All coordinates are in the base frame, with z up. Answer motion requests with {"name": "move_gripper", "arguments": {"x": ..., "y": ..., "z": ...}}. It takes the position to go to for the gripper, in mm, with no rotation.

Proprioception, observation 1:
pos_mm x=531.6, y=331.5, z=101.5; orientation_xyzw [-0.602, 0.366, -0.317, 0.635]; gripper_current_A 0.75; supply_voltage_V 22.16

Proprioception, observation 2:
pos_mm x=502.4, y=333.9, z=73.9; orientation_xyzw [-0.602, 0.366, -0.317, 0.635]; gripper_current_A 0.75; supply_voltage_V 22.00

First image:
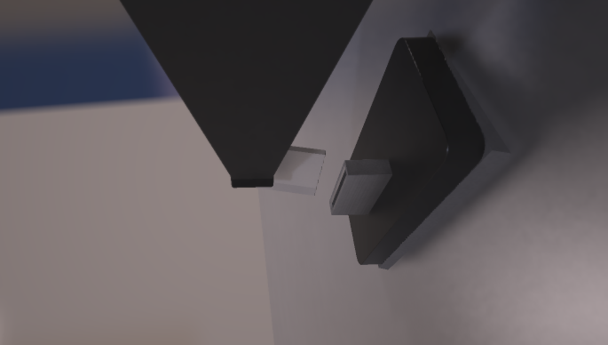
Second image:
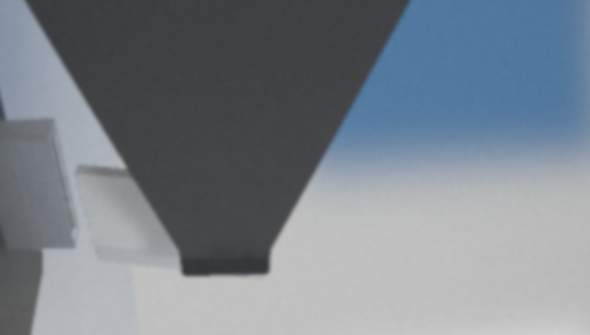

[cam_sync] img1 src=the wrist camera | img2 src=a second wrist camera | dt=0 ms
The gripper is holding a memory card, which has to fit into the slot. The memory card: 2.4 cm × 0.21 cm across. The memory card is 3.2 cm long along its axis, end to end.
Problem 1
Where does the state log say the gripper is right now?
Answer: x=502.4, y=333.9, z=73.9
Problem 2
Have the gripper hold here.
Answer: {"name": "move_gripper", "arguments": {"x": 502.4, "y": 333.9, "z": 73.9}}
